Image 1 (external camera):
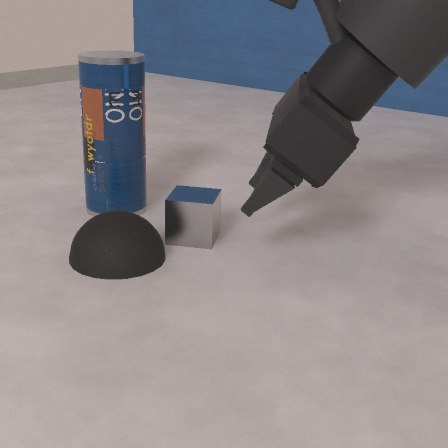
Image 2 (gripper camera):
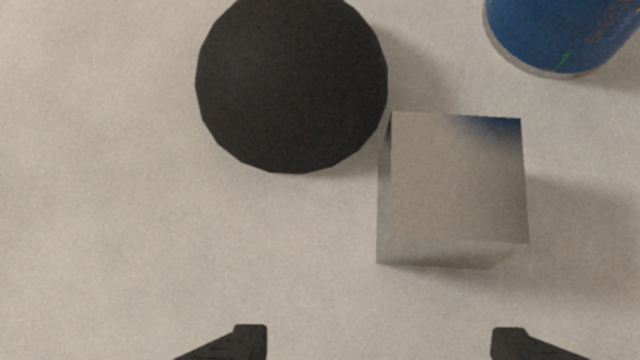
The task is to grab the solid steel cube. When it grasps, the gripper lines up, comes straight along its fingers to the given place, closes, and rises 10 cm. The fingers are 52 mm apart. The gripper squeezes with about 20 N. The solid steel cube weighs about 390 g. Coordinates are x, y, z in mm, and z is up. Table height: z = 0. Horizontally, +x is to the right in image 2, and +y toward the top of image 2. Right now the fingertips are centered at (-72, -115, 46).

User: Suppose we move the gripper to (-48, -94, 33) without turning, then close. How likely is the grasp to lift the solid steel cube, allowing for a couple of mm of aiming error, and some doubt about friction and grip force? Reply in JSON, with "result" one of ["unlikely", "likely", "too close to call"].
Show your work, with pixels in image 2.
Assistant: Open fingertips: (363, 260) and (557, 263)
Their height above the table: 33 mm
Way in: clear.
Between the pads: nothing. They close 3 mm to the side of it.
Answer: {"result": "unlikely"}

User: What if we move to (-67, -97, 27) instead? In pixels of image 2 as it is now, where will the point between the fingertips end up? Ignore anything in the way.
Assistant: (387, 273)

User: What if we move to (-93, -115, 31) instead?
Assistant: (292, 344)

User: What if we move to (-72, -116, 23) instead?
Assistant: (370, 346)

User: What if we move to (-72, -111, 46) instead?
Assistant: (378, 322)
